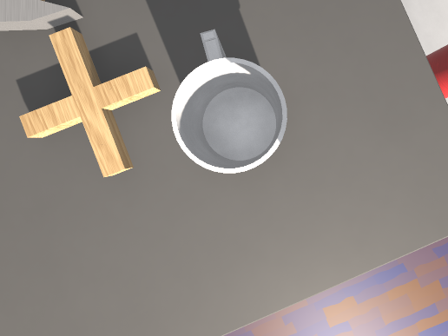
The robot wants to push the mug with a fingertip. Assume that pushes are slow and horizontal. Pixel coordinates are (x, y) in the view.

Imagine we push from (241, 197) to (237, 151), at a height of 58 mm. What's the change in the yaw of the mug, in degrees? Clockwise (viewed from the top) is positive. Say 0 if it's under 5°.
0
